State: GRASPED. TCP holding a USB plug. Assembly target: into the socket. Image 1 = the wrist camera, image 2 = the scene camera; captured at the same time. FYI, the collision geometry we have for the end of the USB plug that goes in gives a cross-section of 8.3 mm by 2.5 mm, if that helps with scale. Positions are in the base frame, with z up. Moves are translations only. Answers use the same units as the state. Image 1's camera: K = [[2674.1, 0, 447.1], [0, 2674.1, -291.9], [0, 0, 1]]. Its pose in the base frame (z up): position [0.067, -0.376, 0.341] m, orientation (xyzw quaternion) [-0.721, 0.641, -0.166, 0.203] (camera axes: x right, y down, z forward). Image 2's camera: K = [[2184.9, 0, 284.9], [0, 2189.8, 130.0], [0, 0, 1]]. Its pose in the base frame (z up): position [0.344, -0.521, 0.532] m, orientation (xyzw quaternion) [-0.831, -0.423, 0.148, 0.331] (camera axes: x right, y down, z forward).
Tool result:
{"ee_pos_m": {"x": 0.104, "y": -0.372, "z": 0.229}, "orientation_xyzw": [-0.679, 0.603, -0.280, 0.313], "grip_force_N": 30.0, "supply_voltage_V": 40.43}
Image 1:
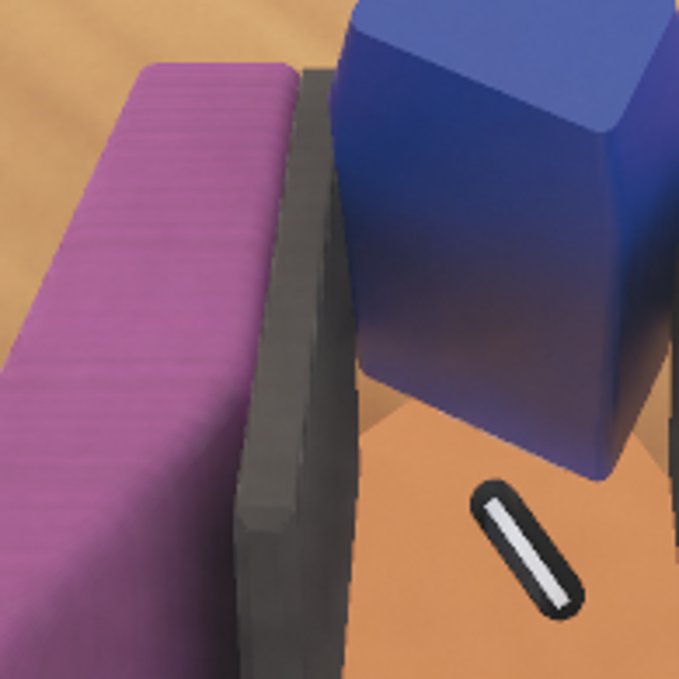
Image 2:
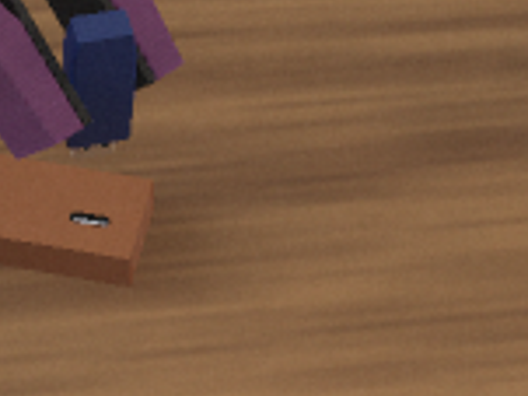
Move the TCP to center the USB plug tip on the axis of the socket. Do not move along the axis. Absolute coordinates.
{"x": 0.103, "y": -0.373, "z": 0.229}
